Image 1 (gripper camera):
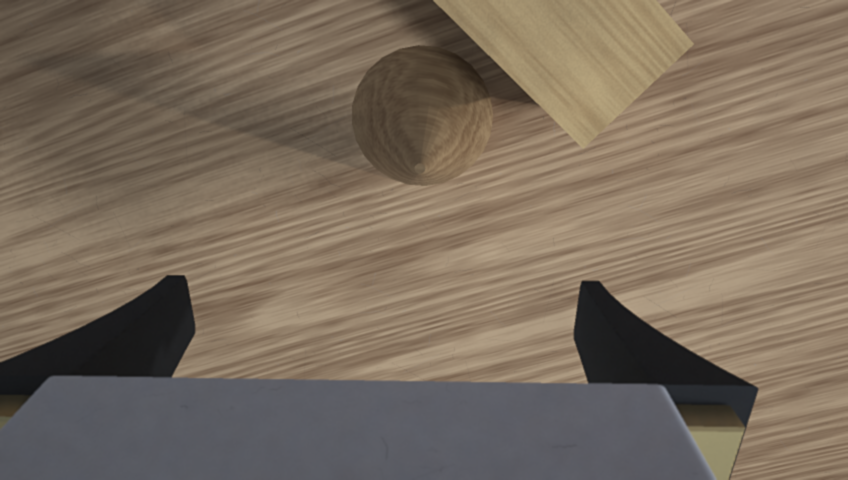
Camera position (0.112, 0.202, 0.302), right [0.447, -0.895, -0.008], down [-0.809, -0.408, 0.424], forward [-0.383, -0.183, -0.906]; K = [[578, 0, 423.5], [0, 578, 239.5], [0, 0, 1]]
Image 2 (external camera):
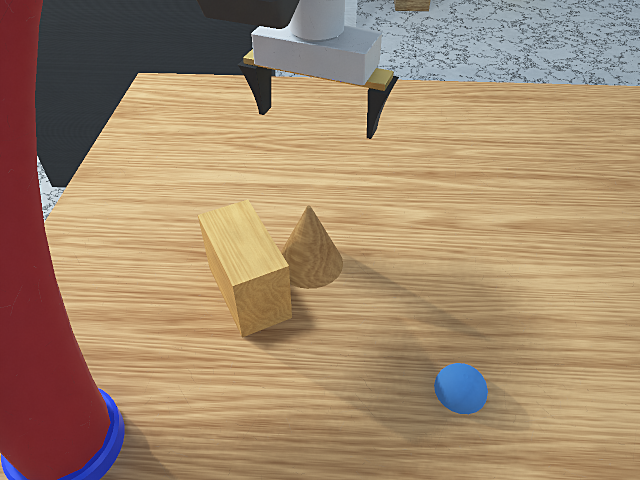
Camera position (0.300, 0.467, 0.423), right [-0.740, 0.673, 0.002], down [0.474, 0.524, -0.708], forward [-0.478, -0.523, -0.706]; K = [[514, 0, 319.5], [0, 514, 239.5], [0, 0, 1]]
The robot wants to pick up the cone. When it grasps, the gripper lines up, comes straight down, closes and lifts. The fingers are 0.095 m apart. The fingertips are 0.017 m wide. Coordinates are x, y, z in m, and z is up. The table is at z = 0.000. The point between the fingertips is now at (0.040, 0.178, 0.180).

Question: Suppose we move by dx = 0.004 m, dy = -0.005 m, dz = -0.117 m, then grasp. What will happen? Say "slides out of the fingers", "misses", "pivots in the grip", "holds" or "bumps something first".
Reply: holds

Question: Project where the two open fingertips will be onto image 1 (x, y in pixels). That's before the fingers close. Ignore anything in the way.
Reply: (307, 159) and (528, 162)

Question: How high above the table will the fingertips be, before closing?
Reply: 0.063 m

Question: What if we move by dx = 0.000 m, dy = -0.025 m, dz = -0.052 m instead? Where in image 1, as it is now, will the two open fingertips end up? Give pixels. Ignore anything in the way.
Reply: (322, 251) and (604, 255)

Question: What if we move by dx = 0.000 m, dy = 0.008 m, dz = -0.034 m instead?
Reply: (208, 233) and (527, 238)

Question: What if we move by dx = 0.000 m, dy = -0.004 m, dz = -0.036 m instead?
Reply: (249, 246) and (561, 250)

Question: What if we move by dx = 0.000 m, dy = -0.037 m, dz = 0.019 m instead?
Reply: (315, 409) and (731, 415)
